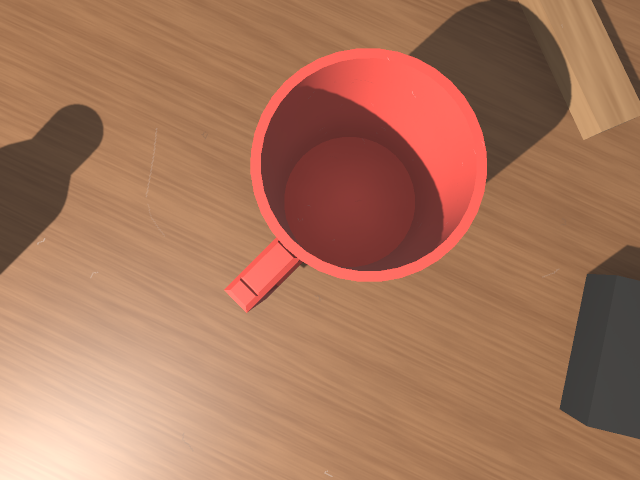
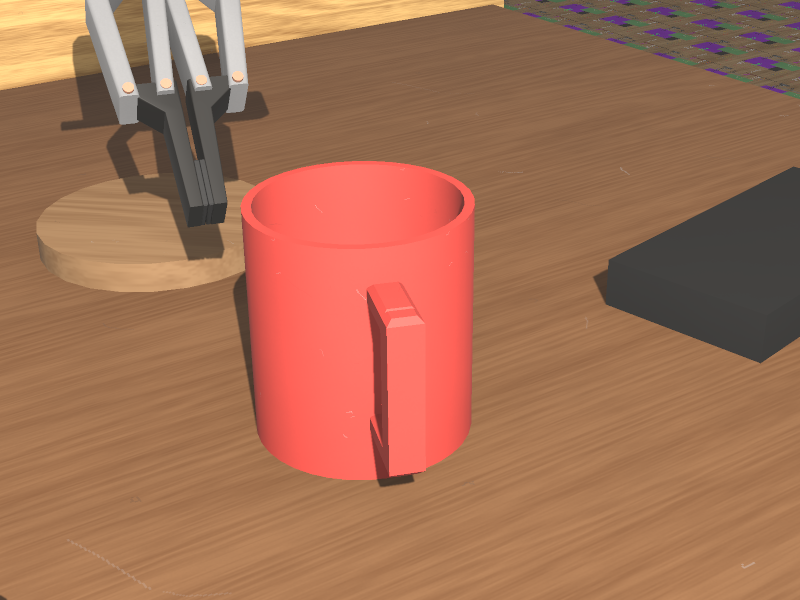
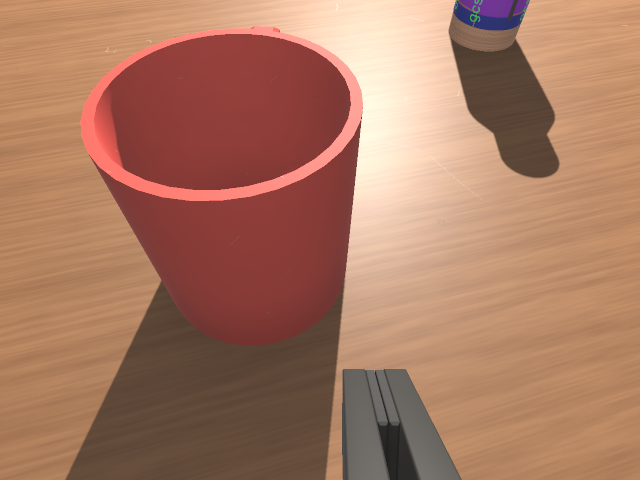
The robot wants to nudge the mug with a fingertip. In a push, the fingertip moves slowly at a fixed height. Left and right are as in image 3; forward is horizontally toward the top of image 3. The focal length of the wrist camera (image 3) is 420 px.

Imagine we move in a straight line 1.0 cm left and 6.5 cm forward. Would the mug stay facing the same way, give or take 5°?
No
